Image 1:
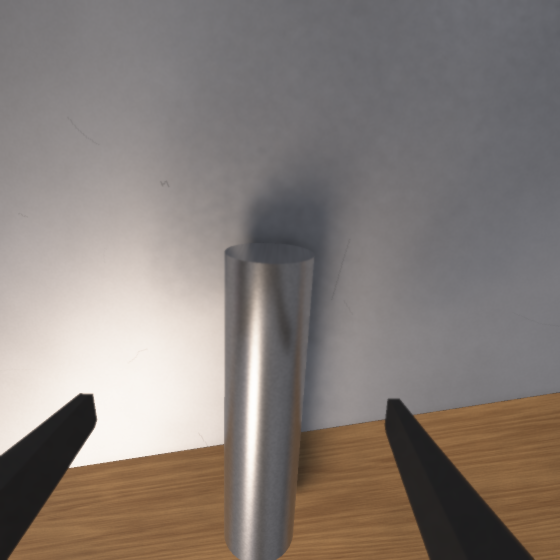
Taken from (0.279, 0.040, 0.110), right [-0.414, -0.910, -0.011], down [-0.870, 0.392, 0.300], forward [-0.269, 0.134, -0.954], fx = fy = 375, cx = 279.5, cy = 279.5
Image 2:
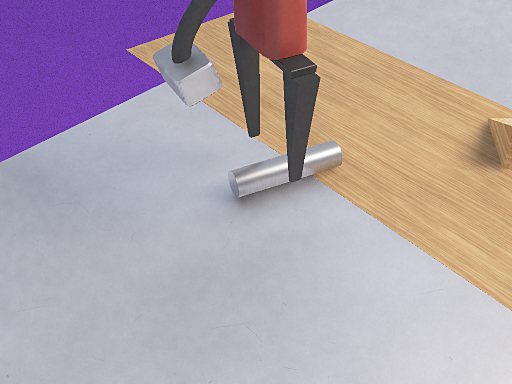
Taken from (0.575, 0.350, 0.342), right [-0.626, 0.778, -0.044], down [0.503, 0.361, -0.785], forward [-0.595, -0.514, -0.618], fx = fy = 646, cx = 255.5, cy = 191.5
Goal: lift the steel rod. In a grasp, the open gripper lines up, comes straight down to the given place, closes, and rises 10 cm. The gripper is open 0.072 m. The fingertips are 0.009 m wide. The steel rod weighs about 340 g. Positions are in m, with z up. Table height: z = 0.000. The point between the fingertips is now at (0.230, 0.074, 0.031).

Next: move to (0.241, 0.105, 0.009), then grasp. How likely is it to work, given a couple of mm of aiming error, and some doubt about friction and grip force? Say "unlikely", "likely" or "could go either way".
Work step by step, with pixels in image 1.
Open fingertips: (24, 369) and (258, 373)
Their height above the table: 0.009 m
Way in: a finger hits the steel rod at (261, 413).
Answer: unlikely
